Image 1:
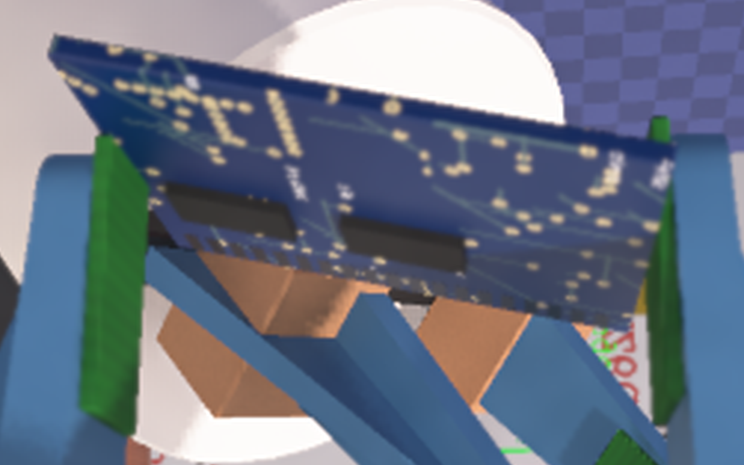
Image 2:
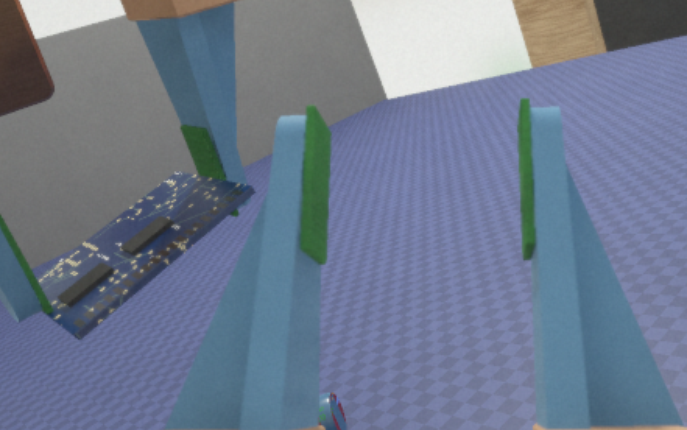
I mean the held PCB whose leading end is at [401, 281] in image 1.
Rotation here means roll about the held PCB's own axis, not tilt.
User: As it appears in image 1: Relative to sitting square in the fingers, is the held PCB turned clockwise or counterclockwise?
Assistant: clockwise
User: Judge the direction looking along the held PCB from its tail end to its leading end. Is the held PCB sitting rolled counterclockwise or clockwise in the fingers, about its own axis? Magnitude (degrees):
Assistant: clockwise, 13 degrees
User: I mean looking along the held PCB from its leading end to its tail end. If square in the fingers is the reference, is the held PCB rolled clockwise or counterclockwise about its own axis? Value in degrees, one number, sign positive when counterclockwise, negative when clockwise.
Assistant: 13
